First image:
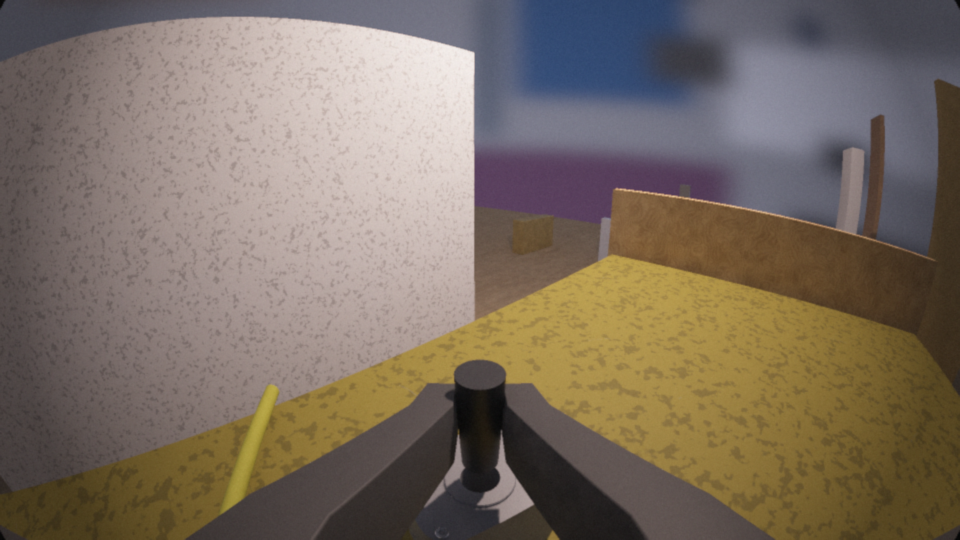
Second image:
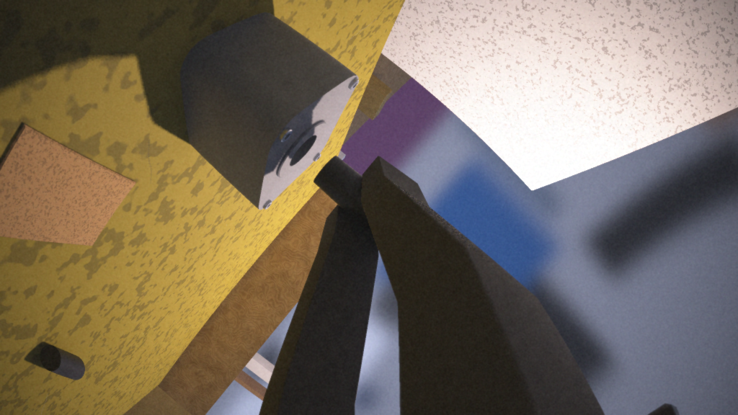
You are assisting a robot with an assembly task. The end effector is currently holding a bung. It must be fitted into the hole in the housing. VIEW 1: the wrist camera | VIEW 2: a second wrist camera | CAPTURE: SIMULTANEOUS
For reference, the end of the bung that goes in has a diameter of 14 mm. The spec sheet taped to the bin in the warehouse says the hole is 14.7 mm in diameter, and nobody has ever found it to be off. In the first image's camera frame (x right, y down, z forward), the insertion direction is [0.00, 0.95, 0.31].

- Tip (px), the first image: [480, 459]
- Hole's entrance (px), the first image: [480, 477]
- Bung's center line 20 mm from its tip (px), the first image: [480, 419]
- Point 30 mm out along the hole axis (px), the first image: [480, 420]
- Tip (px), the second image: [324, 168]
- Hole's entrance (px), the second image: [303, 150]
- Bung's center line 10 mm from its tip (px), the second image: [345, 186]
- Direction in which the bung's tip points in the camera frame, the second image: [-0.76, -0.65, -0.07]
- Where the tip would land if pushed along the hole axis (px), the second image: [303, 150]
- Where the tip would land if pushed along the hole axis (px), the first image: [480, 477]
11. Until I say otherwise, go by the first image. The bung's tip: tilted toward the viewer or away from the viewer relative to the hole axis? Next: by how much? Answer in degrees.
0°
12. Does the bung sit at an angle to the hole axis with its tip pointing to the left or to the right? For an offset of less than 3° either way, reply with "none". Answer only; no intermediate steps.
none
